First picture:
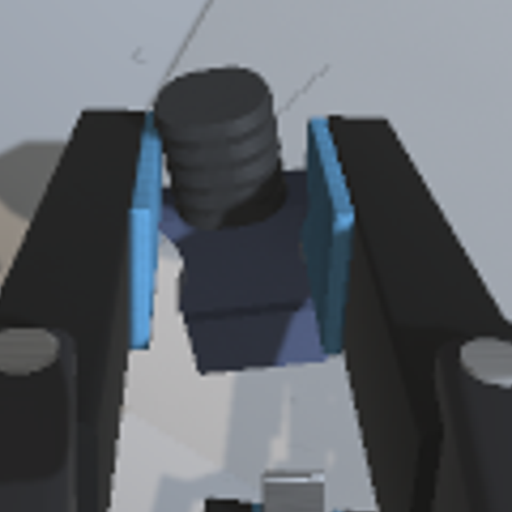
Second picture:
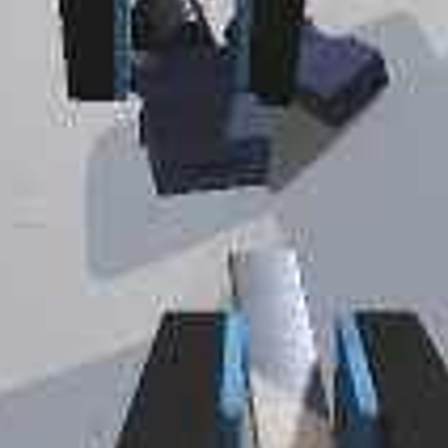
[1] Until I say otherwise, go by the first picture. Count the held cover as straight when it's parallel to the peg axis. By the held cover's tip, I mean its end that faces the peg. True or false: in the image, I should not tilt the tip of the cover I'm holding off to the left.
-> False
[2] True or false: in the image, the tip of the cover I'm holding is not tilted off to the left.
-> True
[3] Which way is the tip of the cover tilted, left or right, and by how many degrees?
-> Right, 7 degrees
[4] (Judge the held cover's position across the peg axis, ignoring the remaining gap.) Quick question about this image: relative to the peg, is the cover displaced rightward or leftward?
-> It's displaced leftward.
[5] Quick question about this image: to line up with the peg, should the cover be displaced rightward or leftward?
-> It should be displaced rightward.
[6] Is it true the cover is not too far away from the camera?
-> No
